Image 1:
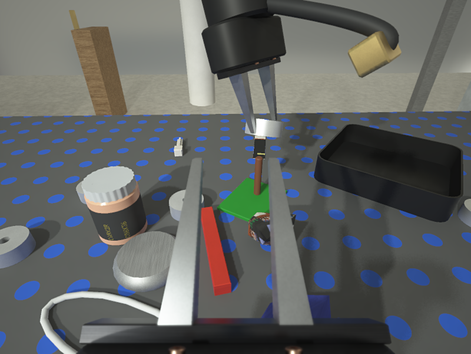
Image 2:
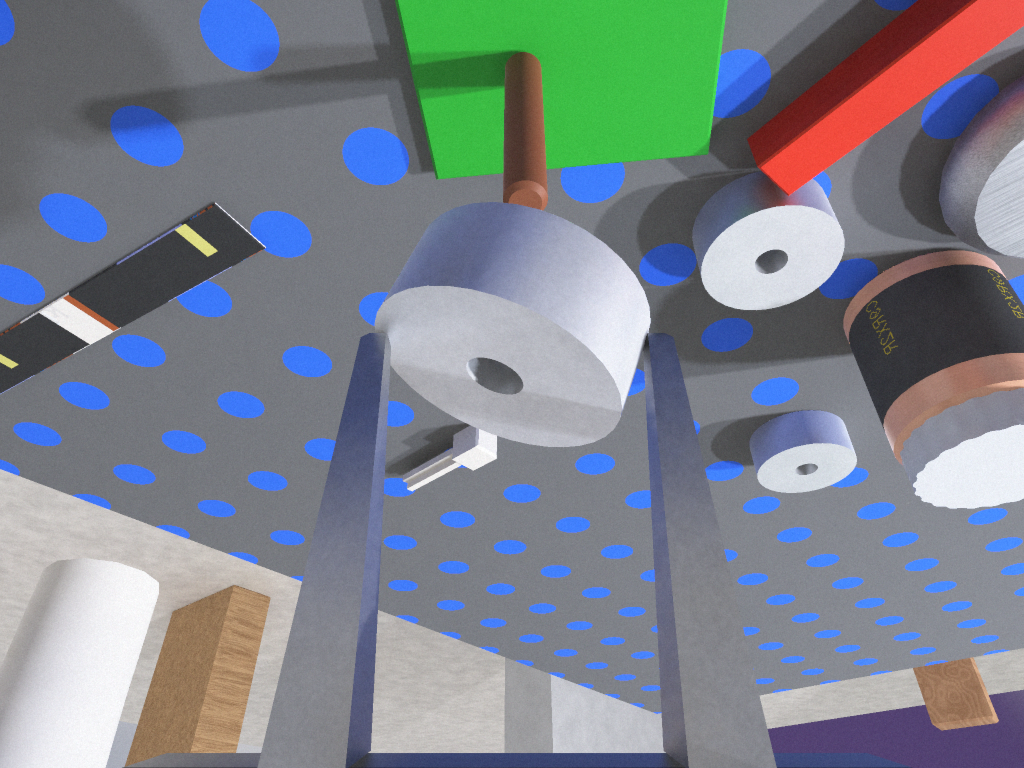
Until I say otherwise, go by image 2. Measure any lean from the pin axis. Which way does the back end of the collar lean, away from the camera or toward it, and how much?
Away from the camera, 6 degrees.
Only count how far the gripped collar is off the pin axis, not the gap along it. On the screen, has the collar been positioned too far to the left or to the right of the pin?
It has been positioned too far to the right.
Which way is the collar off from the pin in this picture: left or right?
right
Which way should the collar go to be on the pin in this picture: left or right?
left
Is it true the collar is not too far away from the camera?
Yes
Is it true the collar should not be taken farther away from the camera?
No
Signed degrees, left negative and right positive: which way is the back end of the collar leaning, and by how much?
-21°
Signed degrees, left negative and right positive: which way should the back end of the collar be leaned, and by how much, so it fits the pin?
+21°
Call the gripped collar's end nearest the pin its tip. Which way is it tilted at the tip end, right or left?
right
